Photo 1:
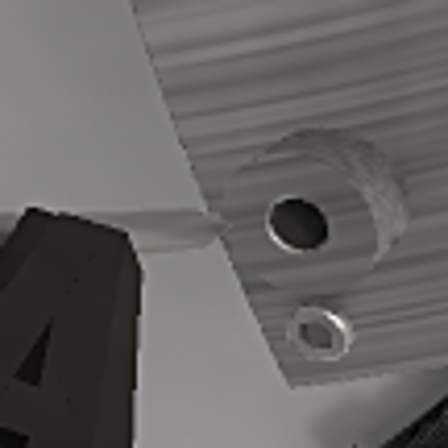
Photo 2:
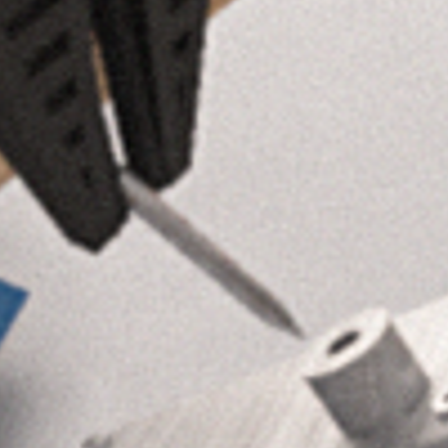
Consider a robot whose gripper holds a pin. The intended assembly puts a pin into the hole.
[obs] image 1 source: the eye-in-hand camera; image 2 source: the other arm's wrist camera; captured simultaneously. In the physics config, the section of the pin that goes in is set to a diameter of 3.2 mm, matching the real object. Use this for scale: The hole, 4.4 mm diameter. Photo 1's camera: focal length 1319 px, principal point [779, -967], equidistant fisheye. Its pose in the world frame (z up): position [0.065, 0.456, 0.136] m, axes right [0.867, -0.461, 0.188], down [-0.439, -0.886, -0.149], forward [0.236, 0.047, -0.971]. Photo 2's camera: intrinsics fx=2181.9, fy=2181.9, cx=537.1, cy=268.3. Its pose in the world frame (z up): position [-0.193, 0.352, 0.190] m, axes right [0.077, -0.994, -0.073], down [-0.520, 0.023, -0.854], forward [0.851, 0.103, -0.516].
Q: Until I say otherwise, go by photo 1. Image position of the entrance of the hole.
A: [297, 225]

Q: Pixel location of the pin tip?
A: [228, 225]

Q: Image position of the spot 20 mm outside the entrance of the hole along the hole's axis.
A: [196, 305]

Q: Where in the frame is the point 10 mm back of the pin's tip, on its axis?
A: [150, 232]

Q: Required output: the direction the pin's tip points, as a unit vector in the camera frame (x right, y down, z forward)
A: [0.16, 0.68, 0.72]

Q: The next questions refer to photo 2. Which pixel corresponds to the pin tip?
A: [304, 338]

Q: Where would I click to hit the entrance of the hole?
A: [343, 342]

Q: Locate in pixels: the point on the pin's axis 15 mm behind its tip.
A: [204, 254]

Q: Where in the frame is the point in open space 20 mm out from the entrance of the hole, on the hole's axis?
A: [248, 202]

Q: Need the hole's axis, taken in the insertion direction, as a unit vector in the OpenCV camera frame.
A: [0.50, 0.79, 0.36]

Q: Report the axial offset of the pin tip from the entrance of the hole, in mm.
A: 3.8

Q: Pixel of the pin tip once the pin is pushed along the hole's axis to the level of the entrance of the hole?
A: [322, 364]

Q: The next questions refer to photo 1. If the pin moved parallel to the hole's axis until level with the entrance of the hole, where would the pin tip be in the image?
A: [246, 213]

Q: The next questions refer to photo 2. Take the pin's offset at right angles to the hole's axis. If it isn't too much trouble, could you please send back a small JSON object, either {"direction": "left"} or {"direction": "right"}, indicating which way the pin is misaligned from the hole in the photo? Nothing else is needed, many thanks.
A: {"direction": "left"}

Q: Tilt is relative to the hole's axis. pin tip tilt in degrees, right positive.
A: 15

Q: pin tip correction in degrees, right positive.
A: -15

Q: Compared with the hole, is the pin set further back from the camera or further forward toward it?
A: Further forward

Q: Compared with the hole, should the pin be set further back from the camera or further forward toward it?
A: Further back

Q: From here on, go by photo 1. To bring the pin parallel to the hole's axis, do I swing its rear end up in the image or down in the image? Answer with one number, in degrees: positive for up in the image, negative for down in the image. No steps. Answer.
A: -10
